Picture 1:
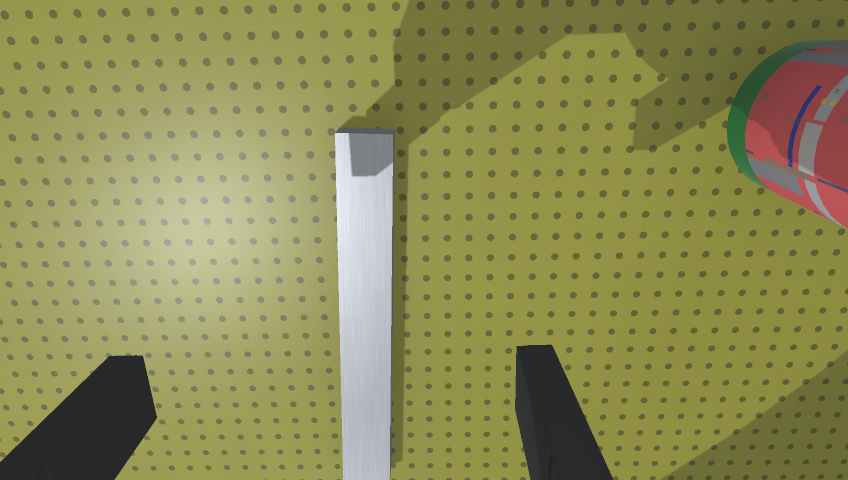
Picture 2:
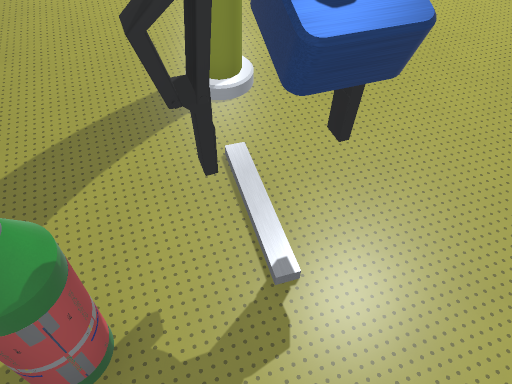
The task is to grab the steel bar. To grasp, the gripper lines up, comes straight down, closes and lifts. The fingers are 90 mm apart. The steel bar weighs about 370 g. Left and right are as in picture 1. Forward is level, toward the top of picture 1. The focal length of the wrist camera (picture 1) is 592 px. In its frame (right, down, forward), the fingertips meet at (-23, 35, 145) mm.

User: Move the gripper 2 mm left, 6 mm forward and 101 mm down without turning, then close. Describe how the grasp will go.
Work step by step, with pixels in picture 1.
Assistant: Open fingertips: (254, 231) and (477, 224)
Their height above the table: 15 mm
Way in: clear.
Between the pads: nothing. They close 3 mm short of it.
Answer: The fingers miss it, and close on air.

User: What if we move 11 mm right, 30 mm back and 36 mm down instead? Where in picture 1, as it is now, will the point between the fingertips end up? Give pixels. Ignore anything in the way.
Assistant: (388, 399)
